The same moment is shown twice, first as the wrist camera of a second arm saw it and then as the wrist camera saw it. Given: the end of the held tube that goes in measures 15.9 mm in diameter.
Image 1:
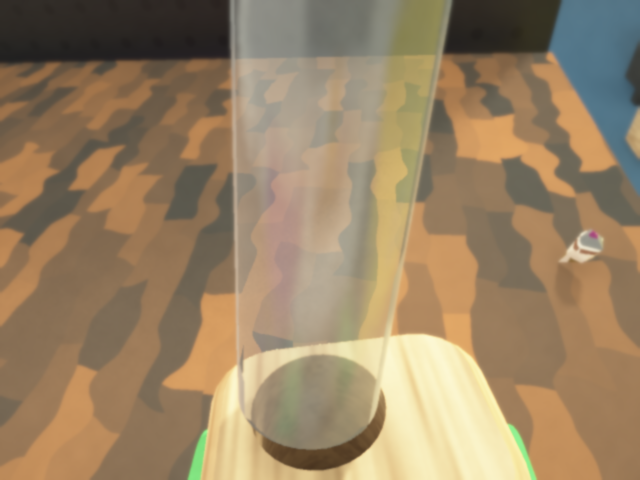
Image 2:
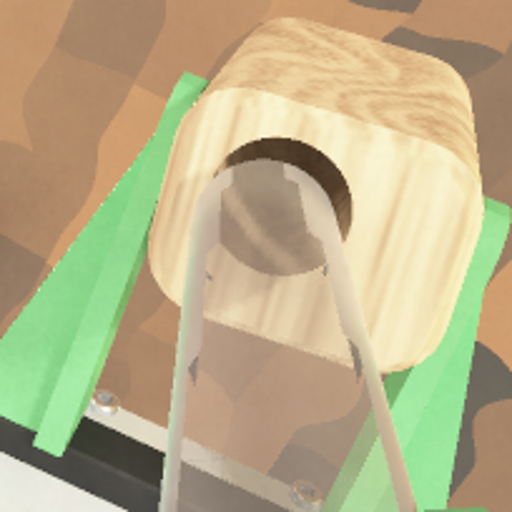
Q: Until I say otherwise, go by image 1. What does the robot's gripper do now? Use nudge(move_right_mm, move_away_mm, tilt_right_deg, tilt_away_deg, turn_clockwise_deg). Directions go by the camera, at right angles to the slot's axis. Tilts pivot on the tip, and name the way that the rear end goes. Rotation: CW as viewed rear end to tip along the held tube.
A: nudge(1.0, 1.3, -9, -4, 0)
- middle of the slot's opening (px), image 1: (318, 405)
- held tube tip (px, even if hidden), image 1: (307, 394)
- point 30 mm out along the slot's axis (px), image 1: (289, 181)
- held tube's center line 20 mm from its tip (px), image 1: (320, 240)
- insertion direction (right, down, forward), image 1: [0.08, 0.84, 0.54]
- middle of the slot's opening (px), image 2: (279, 207)
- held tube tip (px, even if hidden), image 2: (263, 227)
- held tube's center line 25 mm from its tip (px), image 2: (270, 319)
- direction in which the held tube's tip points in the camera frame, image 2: [0.05, -0.18, 0.98]
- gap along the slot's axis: 3.8 mm
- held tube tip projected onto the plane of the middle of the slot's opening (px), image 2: (267, 215)
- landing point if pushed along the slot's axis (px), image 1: (310, 415)
